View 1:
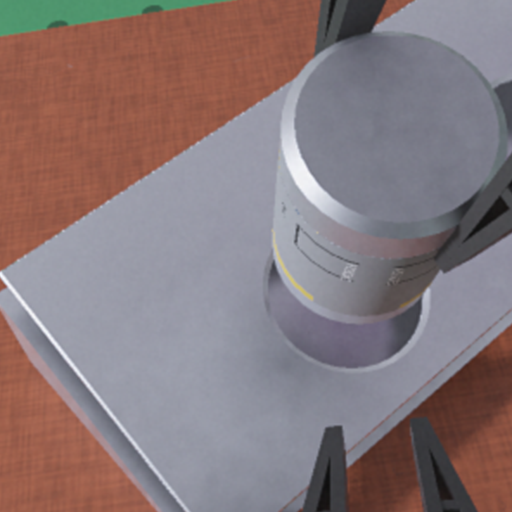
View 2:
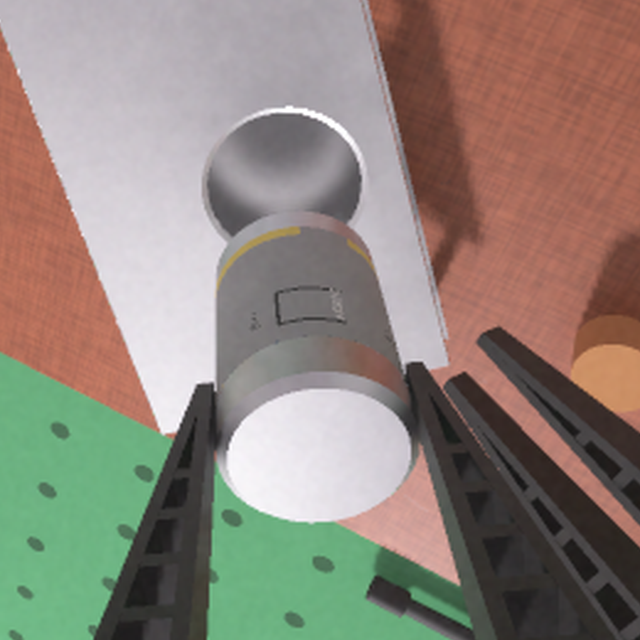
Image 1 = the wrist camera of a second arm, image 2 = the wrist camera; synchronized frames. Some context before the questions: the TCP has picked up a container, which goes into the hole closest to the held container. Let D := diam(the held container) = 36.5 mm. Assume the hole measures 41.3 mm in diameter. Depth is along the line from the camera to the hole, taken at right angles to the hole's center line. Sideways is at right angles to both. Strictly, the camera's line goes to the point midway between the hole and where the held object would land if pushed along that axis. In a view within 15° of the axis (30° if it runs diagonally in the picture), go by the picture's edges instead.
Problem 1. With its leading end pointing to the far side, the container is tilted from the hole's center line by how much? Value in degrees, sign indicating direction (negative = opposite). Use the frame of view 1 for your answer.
7
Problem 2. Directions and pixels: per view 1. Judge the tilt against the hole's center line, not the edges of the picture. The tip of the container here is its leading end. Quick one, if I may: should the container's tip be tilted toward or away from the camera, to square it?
Toward
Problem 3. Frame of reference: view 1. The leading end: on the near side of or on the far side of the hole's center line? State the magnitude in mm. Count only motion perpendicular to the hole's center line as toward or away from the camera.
Near side, 6 mm
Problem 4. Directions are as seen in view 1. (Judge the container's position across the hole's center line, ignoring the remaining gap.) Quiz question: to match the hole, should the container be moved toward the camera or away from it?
Away from it
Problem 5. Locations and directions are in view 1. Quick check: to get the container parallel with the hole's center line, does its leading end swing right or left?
Left
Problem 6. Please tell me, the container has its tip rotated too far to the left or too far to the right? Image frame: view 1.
Too far to the right.
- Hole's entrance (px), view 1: (347, 289)
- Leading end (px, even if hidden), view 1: (355, 245)
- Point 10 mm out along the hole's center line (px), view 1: (355, 275)
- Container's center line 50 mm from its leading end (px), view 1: (389, 147)
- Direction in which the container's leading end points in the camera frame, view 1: [-0.04, 0.30, 0.95]
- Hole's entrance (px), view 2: (284, 188)
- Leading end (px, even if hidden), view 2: (294, 274)
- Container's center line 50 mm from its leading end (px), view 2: (314, 426)
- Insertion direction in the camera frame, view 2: [0.02, -0.39, 0.92]
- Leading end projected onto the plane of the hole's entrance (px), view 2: (287, 213)
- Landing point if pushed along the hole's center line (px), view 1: (323, 302)
